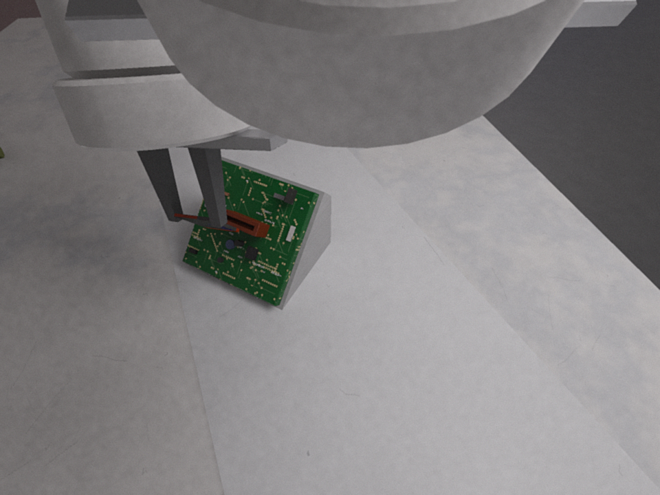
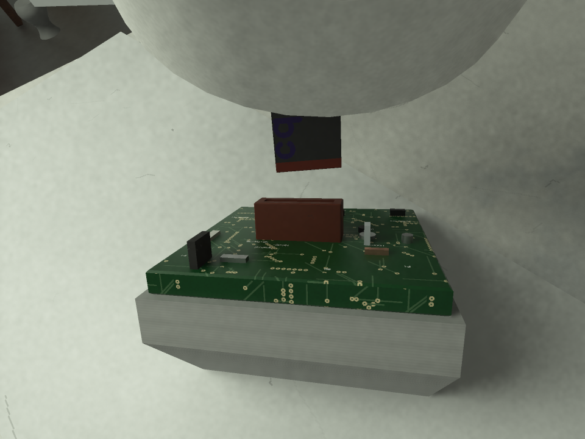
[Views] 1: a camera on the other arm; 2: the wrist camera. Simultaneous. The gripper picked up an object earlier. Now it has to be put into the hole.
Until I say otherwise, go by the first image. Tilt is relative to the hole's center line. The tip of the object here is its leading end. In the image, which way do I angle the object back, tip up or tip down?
Tip up

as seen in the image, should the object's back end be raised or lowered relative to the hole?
it should be lowered.

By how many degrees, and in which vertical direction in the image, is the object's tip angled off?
7° down

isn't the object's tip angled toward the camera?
no

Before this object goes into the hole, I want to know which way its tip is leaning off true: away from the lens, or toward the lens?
Away from the lens

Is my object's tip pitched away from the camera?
Yes.

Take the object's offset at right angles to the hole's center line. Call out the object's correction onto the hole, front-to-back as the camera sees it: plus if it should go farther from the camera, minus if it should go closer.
-4.1 mm

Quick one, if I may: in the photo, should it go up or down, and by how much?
Up, 5.7 mm

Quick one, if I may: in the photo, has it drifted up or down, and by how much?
Down, 5.7 mm

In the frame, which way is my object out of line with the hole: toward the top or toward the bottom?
bottom

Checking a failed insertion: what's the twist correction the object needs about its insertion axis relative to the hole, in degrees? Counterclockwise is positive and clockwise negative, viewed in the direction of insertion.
-13°

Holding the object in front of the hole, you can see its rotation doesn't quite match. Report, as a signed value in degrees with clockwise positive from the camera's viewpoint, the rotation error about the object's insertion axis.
-13 degrees

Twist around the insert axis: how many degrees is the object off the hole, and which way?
13°, counterclockwise
